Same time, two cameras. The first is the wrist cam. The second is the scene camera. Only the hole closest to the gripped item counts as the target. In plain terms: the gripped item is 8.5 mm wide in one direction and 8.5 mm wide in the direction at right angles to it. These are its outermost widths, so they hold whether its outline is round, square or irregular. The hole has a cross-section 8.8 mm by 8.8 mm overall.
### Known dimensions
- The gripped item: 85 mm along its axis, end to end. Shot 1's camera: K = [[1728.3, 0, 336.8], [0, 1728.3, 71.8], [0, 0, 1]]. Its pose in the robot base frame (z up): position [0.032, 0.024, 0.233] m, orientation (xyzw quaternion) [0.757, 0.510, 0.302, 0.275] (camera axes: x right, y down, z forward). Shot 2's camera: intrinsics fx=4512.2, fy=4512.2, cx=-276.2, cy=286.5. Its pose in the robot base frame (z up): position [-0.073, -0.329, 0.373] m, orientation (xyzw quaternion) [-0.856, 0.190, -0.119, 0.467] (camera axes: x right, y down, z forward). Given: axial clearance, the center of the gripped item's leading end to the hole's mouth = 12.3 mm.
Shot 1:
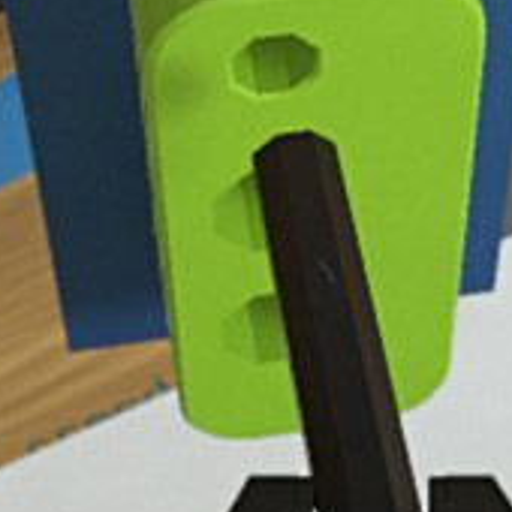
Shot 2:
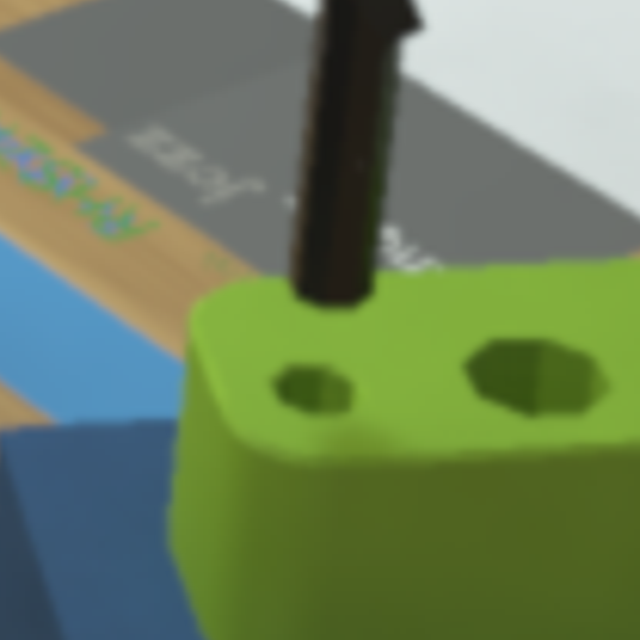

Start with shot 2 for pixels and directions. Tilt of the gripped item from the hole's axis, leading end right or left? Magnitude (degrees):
0°

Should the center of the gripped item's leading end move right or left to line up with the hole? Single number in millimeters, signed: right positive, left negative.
-0.1

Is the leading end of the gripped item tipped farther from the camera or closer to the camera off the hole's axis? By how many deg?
0°

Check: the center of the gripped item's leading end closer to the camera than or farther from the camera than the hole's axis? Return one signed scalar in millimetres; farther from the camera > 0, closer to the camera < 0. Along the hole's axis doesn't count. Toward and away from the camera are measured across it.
0.0

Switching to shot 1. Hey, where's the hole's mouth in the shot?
(274, 68)

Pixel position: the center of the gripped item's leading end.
(293, 157)

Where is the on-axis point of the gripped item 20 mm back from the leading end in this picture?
(328, 320)

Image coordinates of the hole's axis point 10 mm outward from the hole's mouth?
(289, 139)

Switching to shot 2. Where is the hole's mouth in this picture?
(317, 388)

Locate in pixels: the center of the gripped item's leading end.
(330, 290)

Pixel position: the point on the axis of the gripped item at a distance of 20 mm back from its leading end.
(348, 125)

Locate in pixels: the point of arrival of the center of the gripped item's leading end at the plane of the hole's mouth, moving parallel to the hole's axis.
(318, 388)

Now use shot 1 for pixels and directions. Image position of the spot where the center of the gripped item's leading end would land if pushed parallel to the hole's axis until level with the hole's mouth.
(274, 69)
